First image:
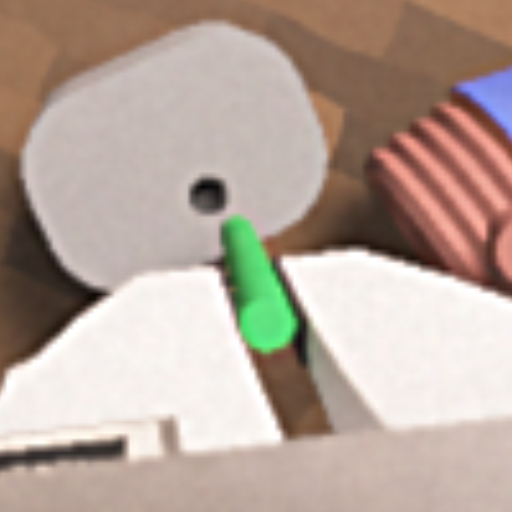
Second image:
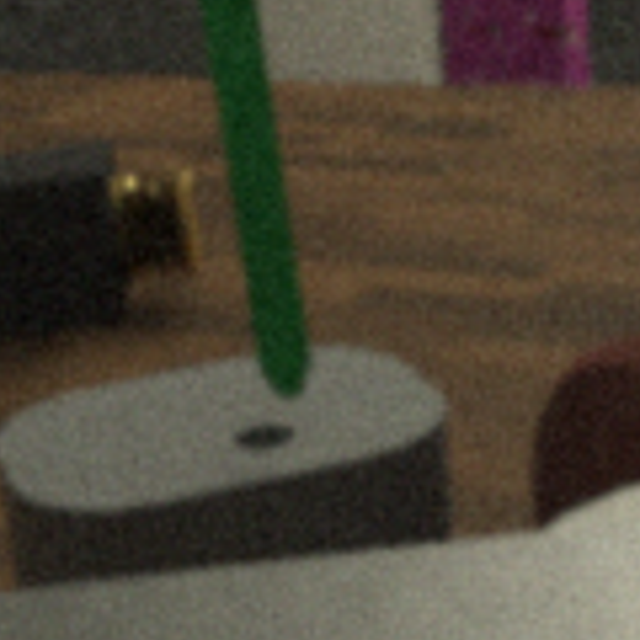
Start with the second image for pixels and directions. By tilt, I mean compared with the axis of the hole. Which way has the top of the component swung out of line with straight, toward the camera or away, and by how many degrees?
Away from the camera, 4°
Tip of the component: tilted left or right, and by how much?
Right by 3°
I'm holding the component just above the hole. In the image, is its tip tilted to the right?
Yes
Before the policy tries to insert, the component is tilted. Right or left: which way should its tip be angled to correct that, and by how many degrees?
Left, 3 degrees
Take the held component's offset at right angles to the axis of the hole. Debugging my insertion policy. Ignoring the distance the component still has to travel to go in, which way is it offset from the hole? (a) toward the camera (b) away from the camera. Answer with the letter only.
a
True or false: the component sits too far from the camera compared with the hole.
False
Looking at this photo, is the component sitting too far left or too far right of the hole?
It's sitting too far right.
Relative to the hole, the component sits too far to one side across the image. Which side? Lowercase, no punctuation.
right
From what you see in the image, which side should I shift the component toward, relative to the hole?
The left
